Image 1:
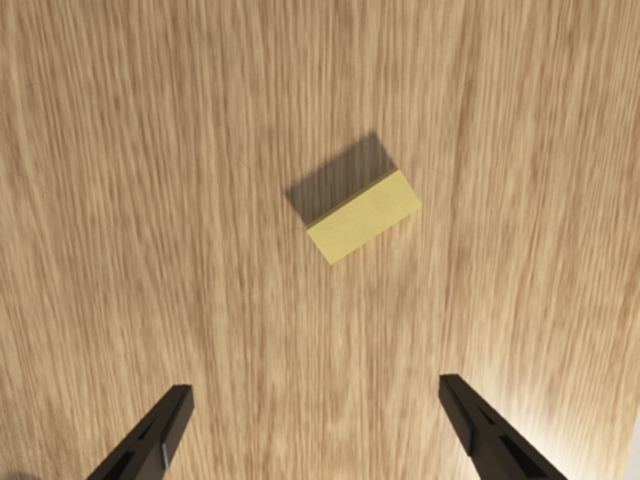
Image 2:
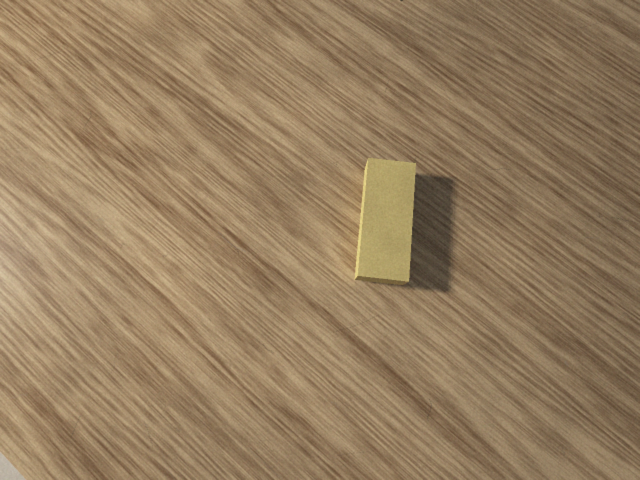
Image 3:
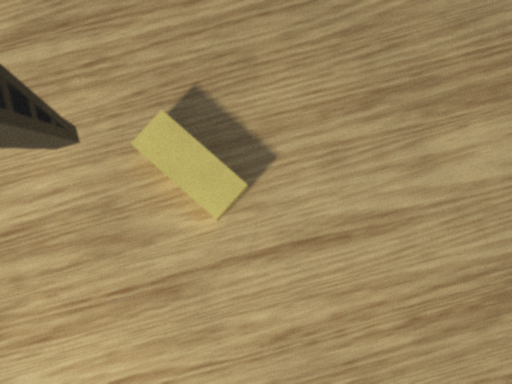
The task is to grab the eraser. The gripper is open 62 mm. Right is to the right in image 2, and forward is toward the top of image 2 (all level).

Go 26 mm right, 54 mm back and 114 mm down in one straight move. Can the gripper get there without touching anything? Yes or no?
Yes
